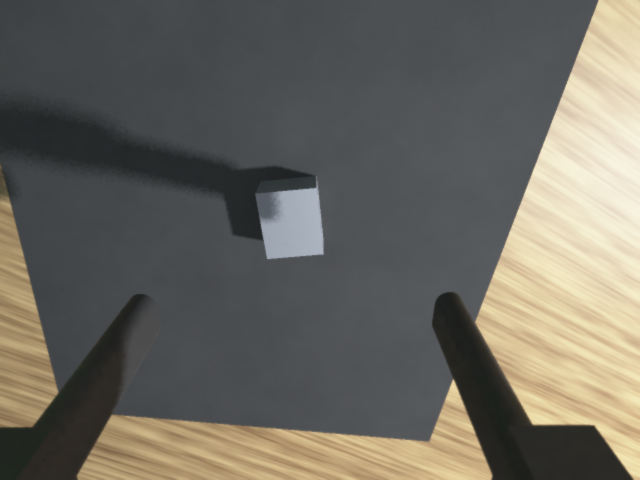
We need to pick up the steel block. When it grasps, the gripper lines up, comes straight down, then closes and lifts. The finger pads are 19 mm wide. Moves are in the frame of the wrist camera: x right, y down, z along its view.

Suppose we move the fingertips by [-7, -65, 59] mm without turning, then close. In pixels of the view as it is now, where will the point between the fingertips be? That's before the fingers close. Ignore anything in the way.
[289, 169]

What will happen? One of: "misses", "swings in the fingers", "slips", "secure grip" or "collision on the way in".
slips

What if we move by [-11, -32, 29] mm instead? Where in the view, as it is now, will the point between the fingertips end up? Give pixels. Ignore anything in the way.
[275, 229]

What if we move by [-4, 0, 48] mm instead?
[294, 294]

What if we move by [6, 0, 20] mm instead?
[312, 303]

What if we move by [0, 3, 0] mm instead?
[295, 320]

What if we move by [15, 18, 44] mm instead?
[332, 331]

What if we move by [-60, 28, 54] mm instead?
[187, 345]

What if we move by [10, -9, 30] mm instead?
[321, 281]

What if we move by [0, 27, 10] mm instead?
[297, 374]
